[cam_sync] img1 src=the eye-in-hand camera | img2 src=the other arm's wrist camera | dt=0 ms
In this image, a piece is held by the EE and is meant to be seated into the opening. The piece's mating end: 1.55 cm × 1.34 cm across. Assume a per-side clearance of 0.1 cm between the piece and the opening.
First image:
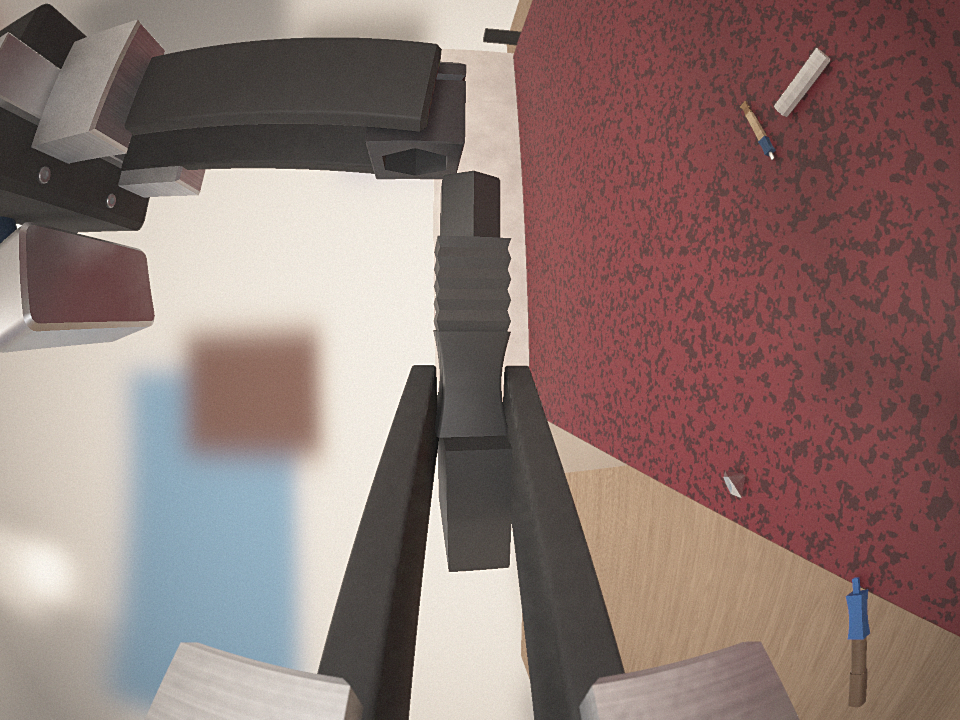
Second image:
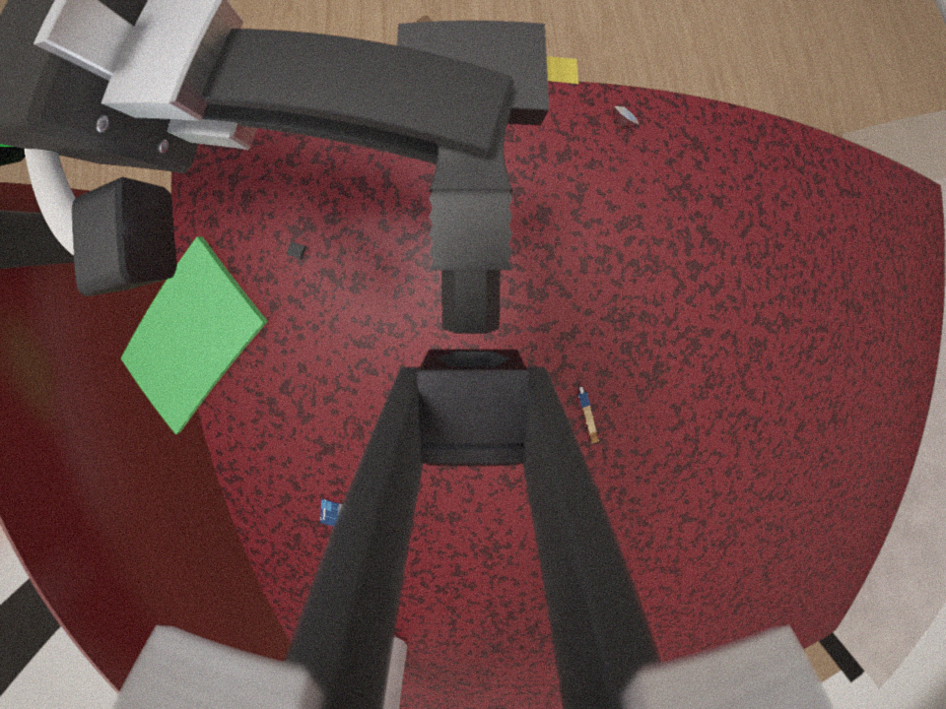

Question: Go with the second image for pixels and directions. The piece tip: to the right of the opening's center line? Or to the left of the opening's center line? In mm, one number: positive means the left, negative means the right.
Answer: 0.5
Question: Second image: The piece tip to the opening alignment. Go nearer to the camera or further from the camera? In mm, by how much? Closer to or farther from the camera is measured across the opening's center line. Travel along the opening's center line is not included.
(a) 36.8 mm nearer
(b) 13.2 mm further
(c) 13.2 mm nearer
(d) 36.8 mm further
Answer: c
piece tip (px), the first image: [469, 181]
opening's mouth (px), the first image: [415, 163]
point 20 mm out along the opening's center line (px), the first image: [412, 241]
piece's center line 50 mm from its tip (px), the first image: [468, 390]
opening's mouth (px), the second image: [473, 358]
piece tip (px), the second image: [470, 329]
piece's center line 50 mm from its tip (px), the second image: [471, 144]
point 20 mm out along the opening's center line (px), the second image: [473, 273]
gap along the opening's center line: 4.8 mm
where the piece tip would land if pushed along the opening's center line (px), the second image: [470, 346]
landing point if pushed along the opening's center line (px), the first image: [469, 163]
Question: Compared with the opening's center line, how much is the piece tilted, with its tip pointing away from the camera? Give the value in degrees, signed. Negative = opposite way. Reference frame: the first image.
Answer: 0
